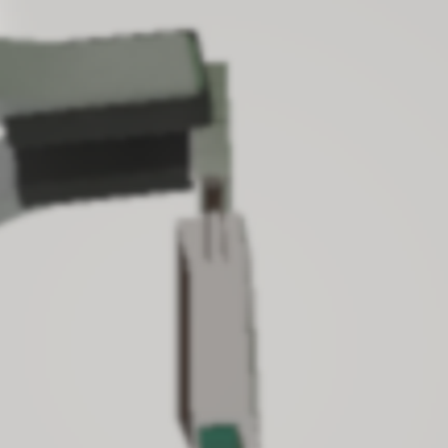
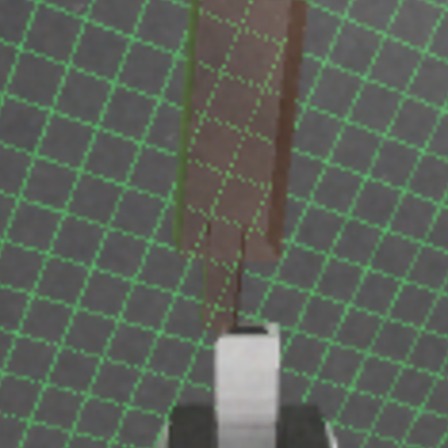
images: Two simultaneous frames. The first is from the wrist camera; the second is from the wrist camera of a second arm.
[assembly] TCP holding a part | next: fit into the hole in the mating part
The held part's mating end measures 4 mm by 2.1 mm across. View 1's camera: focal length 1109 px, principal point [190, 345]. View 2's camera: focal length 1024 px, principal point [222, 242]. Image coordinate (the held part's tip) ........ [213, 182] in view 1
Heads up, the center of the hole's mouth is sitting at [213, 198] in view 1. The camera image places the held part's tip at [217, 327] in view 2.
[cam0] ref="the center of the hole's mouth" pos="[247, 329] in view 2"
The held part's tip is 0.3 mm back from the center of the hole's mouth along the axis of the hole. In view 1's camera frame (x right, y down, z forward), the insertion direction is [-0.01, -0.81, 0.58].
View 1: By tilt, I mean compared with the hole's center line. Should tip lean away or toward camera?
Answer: away
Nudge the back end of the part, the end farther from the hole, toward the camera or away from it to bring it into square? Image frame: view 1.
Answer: Toward the camera
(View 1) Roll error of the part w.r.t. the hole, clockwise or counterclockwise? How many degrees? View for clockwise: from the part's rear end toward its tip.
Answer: Hard to tell from this view: somewhere between 3.0° clockwise and 30.0° counterclockwise. A closer look or another angle would help.
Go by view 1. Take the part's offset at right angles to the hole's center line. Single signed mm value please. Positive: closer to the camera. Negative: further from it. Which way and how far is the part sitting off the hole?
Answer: 3.3
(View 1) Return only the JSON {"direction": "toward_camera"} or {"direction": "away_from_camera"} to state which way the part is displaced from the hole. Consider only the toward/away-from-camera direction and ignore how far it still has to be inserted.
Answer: {"direction": "toward_camera"}
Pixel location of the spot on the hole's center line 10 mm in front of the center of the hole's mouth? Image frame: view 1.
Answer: [215, 255]
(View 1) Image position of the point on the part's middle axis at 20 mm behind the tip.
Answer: [217, 310]
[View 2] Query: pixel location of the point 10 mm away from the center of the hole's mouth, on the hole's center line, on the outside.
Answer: [247, 246]
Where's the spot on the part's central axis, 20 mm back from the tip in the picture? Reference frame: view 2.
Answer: [233, 155]
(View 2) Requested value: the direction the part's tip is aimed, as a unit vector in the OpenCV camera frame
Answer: [-0.08, 0.95, 0.31]
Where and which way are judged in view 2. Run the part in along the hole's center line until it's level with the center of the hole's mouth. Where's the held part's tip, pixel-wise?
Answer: [217, 329]
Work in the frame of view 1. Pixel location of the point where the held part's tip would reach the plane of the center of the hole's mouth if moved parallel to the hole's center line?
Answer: [213, 180]
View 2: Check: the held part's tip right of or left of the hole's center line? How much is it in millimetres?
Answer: 3.3 mm left
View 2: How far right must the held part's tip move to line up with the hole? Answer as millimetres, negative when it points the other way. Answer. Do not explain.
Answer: 3.3
